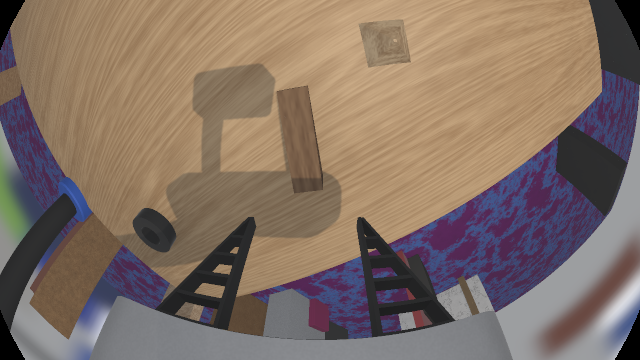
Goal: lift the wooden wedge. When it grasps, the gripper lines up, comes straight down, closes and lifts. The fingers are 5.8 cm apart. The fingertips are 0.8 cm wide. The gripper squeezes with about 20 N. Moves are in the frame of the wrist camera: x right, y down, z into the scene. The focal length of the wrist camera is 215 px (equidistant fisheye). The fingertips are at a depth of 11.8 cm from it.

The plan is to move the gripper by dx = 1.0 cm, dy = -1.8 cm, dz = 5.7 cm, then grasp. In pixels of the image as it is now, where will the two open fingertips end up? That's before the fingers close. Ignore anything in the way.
(286, 187) and (357, 186)

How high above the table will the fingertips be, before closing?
1.3 cm

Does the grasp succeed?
No

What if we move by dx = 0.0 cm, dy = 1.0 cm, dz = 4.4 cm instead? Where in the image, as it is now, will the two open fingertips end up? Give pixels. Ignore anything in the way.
(272, 223) and (347, 224)

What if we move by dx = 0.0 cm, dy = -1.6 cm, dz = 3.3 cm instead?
(268, 191) and (349, 191)

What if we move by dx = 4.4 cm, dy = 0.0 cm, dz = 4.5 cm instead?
(329, 211) and (401, 209)

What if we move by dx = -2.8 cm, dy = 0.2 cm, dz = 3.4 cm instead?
(233, 214) and (309, 216)
